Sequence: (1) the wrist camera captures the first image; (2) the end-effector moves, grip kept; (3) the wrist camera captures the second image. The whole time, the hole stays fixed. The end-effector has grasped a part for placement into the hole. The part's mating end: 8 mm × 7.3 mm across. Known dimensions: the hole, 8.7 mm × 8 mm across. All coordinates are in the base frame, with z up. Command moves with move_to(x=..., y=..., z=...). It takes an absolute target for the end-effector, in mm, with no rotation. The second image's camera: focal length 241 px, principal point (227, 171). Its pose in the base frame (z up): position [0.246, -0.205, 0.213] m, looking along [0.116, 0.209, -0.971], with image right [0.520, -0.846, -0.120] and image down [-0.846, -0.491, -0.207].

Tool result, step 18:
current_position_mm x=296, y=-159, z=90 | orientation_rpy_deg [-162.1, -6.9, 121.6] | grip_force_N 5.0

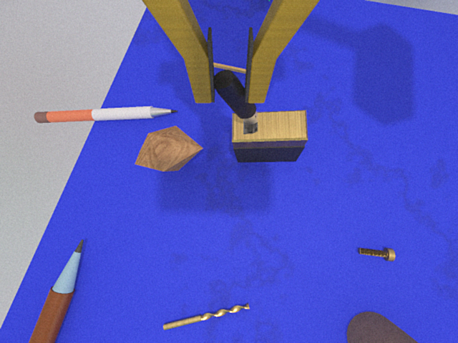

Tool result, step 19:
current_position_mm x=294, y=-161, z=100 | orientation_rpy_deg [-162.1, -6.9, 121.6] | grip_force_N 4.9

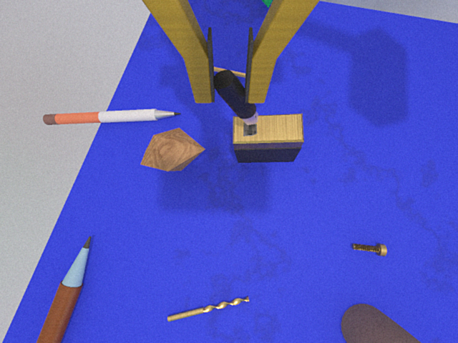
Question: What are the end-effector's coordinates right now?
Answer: x=294, y=-161, z=100

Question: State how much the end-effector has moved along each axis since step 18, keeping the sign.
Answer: x=-2, y=-2, z=10
